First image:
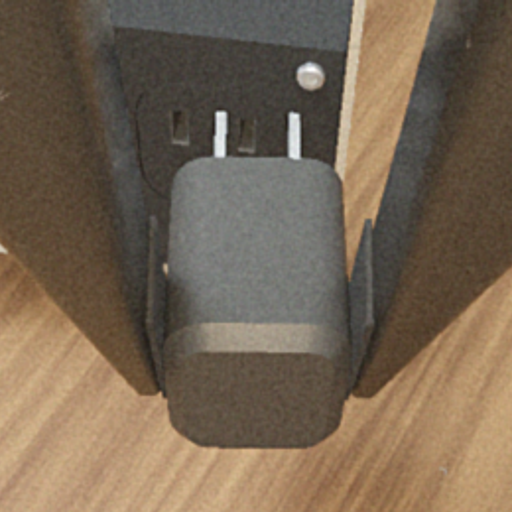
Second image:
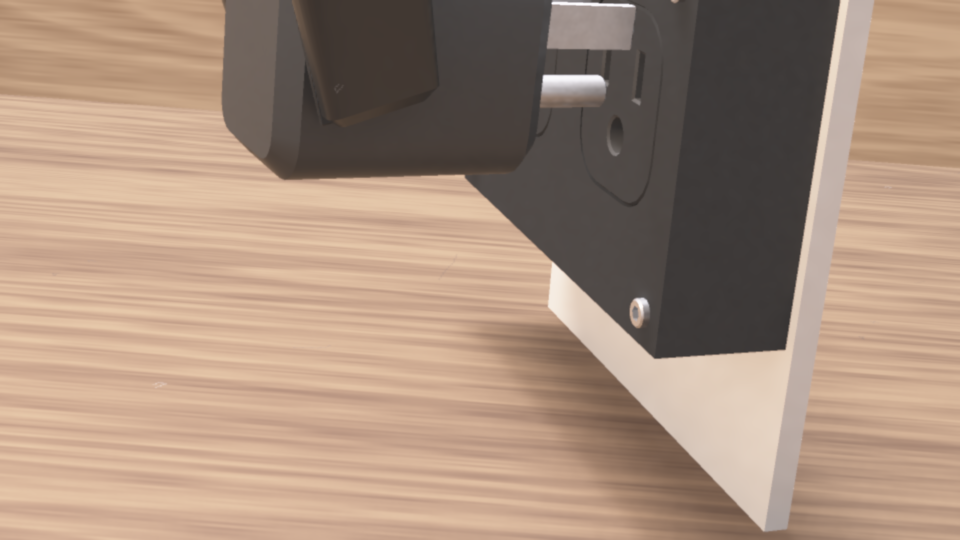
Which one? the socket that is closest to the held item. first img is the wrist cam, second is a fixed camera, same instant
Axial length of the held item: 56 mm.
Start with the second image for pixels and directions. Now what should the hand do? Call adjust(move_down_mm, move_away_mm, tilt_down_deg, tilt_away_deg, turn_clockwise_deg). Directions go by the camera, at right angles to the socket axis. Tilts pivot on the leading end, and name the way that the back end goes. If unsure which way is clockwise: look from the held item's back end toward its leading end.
adjust(7.2, 11.2, 0, 8, 0)
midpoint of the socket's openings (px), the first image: [213, 152]
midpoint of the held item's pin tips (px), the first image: [256, 148]
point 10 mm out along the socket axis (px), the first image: [204, 190]
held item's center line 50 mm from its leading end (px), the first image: [256, 373]
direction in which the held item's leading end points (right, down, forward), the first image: [0.00, -0.86, 0.51]
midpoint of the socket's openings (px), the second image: [618, 99]
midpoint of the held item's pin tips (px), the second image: [605, 53]
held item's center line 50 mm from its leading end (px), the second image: [289, 48]
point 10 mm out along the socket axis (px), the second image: [560, 100]
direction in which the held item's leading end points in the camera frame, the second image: [0.89, -0.06, 0.45]
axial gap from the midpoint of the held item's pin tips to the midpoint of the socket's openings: 7.3 mm
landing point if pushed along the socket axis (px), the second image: [649, 53]
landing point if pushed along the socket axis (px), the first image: [262, 119]

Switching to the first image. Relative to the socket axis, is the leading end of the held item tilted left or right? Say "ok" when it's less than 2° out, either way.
left

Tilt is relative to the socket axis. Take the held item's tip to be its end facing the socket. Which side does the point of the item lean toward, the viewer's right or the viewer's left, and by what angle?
The viewer's left, 8°

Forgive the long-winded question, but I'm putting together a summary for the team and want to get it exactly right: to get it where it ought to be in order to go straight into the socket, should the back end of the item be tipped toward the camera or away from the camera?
Away

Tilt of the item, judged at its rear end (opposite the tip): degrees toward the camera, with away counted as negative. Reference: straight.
3°
